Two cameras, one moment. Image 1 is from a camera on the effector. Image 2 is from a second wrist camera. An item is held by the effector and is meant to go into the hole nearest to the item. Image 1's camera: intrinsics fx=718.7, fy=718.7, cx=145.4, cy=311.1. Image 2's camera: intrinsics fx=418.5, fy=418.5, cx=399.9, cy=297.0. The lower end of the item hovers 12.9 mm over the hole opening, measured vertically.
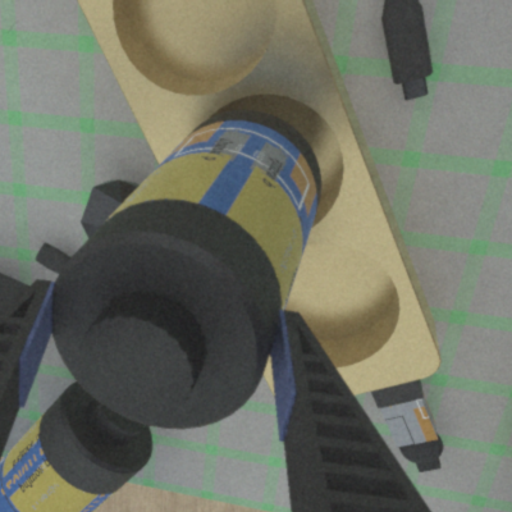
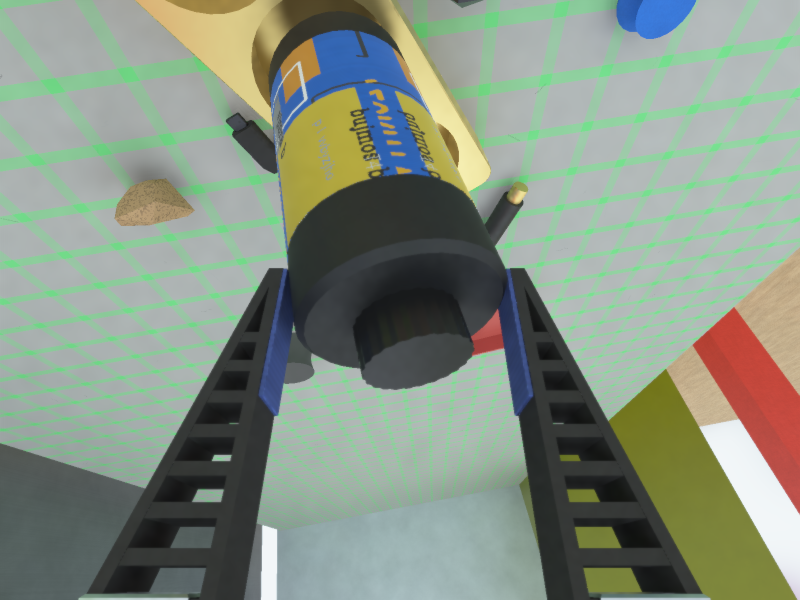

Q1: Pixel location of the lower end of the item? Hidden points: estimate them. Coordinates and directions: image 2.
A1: (339, 86)
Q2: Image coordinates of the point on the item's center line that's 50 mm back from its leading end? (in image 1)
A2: (213, 238)
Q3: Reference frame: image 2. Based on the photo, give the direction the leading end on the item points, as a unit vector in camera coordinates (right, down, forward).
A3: [-0.23, -0.80, 0.55]
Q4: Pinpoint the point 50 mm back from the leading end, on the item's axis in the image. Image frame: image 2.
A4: (362, 166)
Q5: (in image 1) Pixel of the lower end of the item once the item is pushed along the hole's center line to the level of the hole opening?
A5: (250, 171)
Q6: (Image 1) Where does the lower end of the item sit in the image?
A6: (246, 183)
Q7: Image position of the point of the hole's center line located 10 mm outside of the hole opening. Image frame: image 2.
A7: (326, 85)
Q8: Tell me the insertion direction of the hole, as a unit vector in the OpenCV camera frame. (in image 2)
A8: [-0.16, -0.81, 0.56]
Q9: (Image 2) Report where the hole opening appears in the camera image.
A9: (325, 72)
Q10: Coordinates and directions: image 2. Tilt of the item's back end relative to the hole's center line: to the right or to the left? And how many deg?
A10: Right, 4°
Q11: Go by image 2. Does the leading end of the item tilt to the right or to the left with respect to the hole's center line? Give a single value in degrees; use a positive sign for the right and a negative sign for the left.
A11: -4
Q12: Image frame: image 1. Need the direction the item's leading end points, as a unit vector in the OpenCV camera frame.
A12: [0.31, -0.48, 0.82]
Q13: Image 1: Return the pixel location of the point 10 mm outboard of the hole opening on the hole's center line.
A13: (260, 181)
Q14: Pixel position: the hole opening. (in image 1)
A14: (264, 172)
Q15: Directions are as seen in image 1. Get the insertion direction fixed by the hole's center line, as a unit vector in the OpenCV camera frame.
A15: [0.25, -0.49, 0.83]
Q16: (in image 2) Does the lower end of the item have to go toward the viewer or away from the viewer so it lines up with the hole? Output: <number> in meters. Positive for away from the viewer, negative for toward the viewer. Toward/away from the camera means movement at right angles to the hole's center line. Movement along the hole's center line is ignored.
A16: +0.001
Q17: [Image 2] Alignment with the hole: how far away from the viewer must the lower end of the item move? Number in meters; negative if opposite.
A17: +0.001
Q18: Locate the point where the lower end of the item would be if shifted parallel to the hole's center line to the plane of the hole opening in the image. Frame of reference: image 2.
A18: (336, 69)
